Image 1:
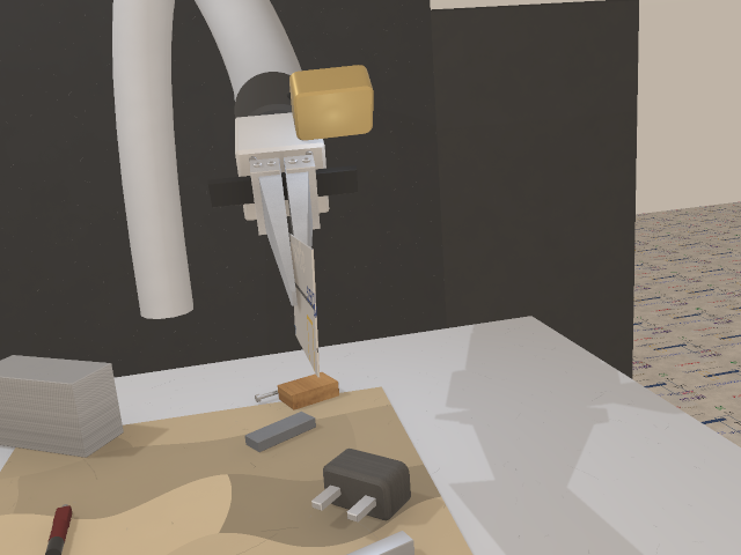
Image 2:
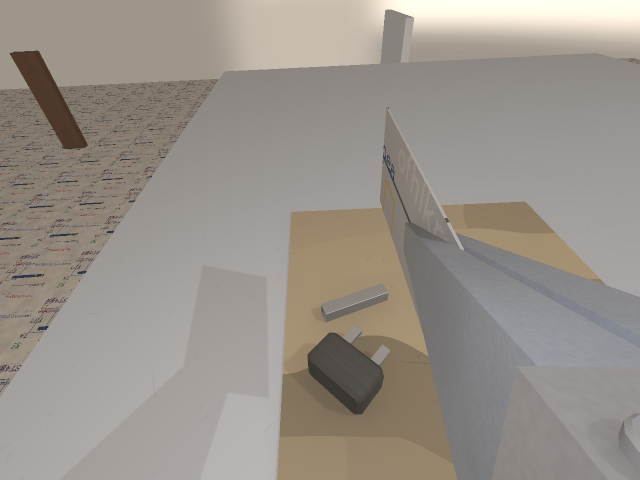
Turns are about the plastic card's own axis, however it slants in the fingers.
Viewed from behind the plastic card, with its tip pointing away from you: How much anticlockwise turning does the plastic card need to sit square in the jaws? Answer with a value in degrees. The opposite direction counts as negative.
-3

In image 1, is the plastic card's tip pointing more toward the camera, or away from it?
toward

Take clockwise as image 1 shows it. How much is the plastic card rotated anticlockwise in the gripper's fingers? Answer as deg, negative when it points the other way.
-3

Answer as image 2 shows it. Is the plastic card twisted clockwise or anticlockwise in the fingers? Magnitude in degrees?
3 deg anticlockwise

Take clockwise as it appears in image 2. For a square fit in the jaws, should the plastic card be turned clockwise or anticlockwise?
clockwise
